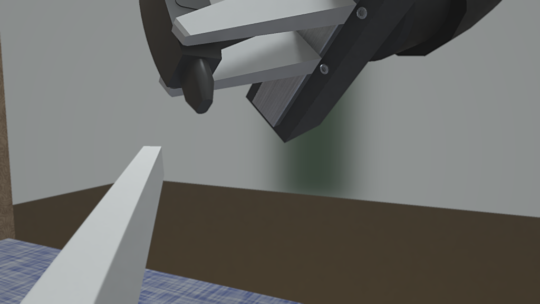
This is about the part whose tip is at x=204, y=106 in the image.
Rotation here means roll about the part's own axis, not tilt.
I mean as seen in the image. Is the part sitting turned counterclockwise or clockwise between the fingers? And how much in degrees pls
6 deg clockwise
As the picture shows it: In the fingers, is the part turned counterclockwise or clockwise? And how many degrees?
6 deg clockwise
